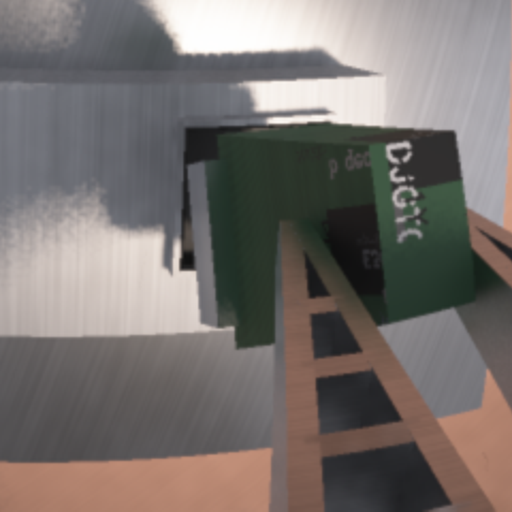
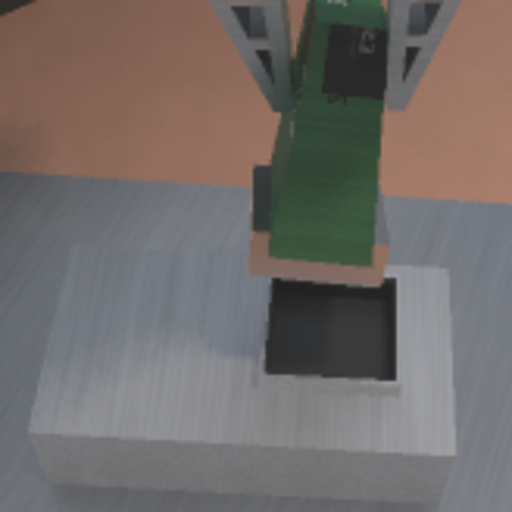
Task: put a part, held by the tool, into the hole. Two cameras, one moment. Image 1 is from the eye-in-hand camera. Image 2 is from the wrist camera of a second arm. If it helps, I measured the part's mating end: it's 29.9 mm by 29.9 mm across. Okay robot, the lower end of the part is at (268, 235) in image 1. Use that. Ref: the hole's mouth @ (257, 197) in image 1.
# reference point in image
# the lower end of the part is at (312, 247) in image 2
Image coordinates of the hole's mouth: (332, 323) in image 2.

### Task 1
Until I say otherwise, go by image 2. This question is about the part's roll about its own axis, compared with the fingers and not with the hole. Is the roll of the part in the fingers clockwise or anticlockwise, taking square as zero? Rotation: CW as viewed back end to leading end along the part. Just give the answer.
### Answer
Anticlockwise
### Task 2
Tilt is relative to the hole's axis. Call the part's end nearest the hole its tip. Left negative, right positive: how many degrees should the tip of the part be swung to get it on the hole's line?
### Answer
4°
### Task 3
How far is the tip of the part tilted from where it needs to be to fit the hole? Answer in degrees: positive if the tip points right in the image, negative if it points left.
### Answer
-4°
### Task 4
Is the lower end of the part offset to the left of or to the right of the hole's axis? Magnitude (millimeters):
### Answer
Left, 6.2 mm
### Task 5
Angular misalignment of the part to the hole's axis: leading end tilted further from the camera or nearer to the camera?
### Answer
Nearer
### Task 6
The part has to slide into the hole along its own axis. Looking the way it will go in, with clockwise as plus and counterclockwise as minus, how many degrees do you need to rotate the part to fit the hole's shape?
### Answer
+3°
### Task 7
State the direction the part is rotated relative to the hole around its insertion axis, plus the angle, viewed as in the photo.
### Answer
counterclockwise, 3°
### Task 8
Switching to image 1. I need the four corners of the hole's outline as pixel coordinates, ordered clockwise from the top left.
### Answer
(189, 131), (327, 124), (320, 256), (183, 267)
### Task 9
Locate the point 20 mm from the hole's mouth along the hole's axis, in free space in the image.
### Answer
(285, 221)
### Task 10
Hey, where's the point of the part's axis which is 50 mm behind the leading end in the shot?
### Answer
(404, 227)
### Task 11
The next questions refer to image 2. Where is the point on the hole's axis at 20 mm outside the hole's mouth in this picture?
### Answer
(336, 273)
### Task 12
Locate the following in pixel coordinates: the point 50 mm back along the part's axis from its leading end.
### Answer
(345, 31)
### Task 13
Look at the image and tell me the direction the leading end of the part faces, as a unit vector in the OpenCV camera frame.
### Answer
[-0.14, 0.74, 0.66]
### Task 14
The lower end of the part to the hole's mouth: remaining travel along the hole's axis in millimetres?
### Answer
28.7 mm
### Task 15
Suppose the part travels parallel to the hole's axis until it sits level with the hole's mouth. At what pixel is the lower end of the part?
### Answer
(308, 321)
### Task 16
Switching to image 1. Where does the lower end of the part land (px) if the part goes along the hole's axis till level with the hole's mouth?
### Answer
(229, 198)
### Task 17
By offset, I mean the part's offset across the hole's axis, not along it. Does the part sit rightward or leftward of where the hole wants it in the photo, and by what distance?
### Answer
Leftward, 6.2 mm
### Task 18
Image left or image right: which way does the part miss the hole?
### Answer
Image left
